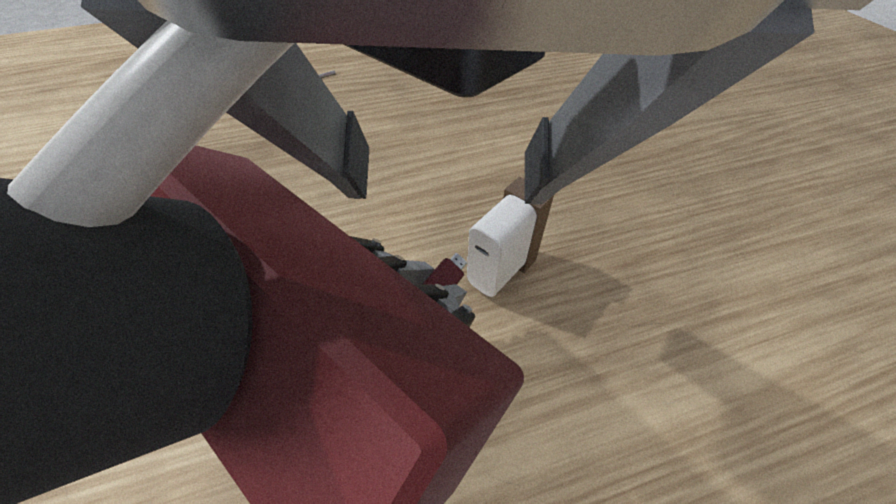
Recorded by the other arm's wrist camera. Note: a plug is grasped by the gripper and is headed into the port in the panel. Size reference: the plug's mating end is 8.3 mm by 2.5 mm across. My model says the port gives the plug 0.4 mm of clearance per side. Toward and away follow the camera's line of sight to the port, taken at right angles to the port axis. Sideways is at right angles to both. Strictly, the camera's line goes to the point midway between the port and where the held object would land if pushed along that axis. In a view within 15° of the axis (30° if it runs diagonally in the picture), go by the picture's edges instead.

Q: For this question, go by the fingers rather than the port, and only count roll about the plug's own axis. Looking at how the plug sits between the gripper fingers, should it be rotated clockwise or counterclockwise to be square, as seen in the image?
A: Counterclockwise
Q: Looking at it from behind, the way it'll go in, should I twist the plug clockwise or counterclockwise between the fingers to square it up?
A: counterclockwise
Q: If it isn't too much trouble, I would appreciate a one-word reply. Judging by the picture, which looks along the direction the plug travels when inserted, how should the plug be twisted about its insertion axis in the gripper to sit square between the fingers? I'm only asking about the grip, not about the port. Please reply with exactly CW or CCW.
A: CCW
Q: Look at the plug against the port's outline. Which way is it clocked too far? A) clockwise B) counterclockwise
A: A
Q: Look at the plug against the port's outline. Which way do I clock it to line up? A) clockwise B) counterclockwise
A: B
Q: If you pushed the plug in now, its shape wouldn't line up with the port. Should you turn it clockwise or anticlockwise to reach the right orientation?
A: Turn it anticlockwise.
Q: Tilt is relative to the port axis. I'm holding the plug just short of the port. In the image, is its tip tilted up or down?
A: Up
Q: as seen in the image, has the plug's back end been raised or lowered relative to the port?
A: it's been lowered.
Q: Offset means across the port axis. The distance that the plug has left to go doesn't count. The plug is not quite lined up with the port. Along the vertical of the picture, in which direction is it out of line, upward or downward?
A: Upward
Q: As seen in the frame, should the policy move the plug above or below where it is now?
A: Below
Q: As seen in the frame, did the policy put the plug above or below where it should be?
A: Above
